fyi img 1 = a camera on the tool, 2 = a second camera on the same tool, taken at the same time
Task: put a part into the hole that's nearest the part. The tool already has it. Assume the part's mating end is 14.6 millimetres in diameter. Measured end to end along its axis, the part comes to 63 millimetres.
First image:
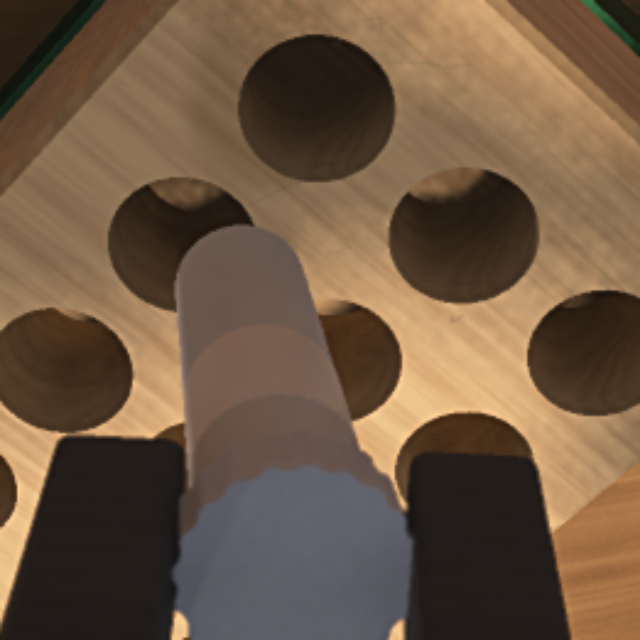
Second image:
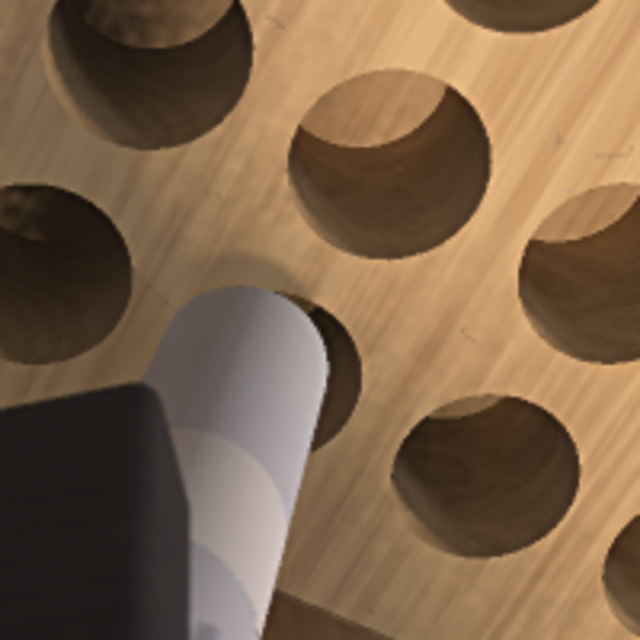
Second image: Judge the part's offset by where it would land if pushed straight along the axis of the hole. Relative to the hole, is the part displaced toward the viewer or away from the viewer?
Toward the viewer
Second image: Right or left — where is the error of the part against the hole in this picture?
Left
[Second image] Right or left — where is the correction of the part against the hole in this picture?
Right
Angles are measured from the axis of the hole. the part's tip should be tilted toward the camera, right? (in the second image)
yes
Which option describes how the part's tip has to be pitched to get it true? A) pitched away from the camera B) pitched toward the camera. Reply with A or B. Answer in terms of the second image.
B
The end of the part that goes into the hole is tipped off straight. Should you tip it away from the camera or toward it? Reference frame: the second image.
toward
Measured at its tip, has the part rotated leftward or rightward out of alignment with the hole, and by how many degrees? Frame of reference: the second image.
Rightward, 9°
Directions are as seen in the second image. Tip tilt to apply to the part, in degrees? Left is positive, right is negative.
+9°
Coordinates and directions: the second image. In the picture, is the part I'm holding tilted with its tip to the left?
No
